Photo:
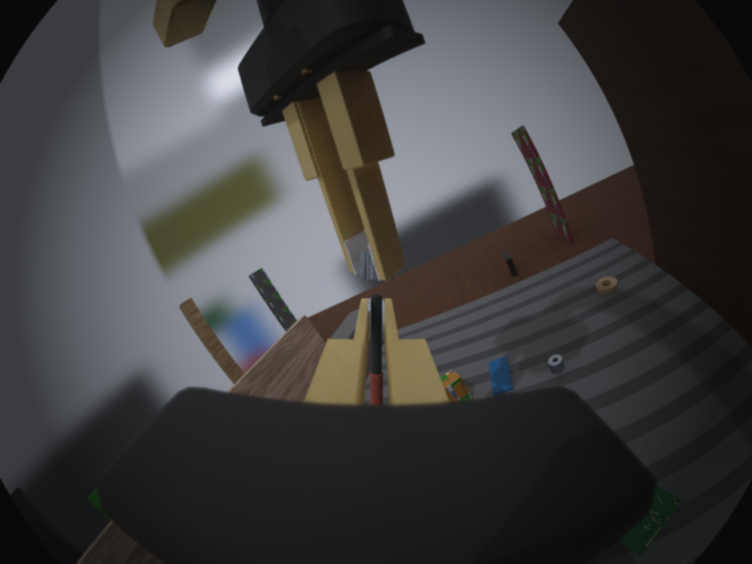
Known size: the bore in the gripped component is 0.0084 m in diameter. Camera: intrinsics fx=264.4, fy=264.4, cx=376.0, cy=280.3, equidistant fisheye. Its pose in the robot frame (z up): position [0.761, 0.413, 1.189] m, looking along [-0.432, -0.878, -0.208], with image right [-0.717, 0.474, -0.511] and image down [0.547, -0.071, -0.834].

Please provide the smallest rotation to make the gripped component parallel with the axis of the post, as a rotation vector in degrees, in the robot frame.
[-4, 5, -4]

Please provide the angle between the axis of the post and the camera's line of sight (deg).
73 degrees

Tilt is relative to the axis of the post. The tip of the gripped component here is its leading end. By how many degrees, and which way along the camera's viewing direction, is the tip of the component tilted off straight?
7° toward the camera

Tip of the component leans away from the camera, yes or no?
No

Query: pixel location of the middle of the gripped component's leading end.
x=376, y=277

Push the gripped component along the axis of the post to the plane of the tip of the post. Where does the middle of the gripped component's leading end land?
x=376, y=295

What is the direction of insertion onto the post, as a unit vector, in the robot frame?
[0.43, -0.27, -0.86]

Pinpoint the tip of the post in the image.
x=376, y=295

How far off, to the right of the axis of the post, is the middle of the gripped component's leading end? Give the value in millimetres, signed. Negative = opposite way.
0.2

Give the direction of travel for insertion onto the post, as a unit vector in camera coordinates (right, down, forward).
[0.00, 0.97, 0.23]

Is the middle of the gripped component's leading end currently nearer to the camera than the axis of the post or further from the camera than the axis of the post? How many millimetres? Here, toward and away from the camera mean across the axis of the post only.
Unclear from this view: probably between 4.0 mm nearer and 6.0 mm further. A closer look or another angle would help.
